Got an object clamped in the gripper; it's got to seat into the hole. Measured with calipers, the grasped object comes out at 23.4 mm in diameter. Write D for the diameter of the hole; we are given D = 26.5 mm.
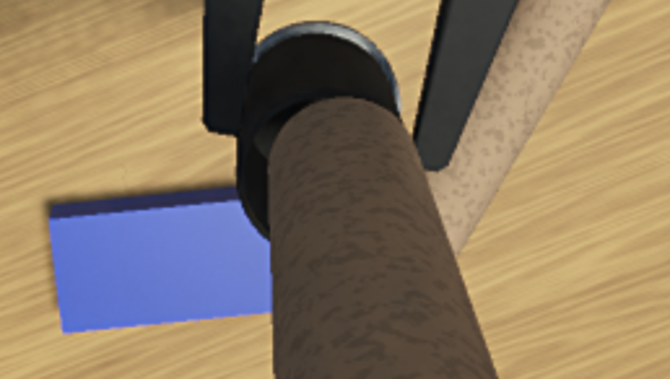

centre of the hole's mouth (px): (325, 176)
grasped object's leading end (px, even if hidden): (342, 166)
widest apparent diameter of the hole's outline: 164 px
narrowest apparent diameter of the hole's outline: 155 px
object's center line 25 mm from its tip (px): (352, 218)
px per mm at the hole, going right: 6.2
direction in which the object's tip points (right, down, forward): [0.02, -0.28, 0.96]
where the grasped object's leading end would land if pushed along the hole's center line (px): (340, 153)
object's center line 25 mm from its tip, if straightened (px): (352, 218)
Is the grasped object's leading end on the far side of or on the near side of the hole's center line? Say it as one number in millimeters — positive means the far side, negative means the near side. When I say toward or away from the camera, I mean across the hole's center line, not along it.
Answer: -3.4
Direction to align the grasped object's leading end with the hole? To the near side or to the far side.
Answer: far side
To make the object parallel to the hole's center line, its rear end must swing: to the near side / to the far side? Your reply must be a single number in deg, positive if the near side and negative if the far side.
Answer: 0
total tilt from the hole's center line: 0 deg
